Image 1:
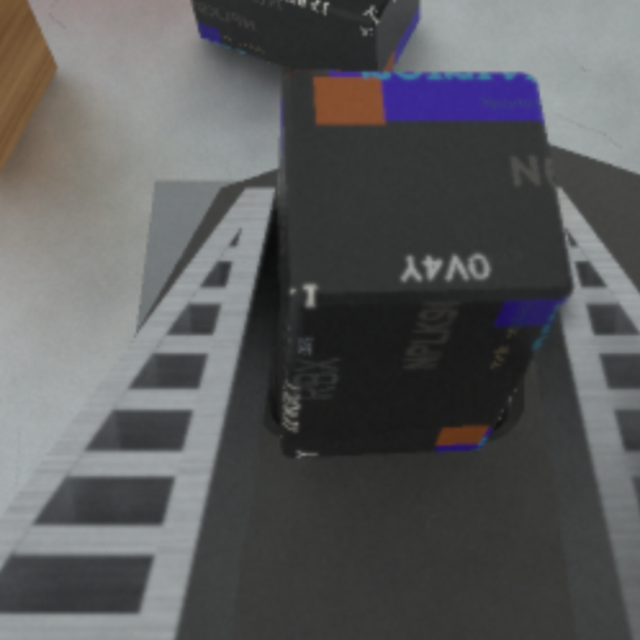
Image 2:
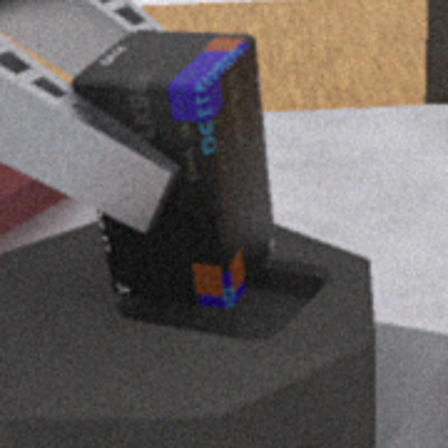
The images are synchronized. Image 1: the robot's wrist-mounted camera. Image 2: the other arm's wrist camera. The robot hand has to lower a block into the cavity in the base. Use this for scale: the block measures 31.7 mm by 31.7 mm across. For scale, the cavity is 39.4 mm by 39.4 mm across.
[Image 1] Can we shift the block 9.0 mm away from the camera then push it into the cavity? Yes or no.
No. Swing the block's rear end 7° left, pivoting on its bottom. Twist it 5° clockwise, as seen from its rear end. Then make that move, and push it straight in.
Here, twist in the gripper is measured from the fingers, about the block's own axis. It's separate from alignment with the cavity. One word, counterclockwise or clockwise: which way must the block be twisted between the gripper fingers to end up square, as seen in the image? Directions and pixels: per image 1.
clockwise
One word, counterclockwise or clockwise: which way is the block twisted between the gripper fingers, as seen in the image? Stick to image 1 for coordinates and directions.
counterclockwise
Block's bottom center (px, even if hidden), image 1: (376, 361)
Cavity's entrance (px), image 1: (390, 317)
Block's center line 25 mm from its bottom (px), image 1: (394, 291)
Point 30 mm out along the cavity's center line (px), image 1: (387, 229)
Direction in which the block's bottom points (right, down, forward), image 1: [-0.12, 0.46, 0.88]
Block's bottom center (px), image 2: (197, 270)
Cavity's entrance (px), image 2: (226, 291)
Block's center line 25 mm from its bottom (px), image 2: (183, 179)
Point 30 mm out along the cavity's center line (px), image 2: (218, 173)
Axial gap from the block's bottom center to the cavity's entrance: 3.2 mm
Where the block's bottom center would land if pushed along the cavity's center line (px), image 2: (198, 282)
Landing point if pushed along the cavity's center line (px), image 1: (377, 368)
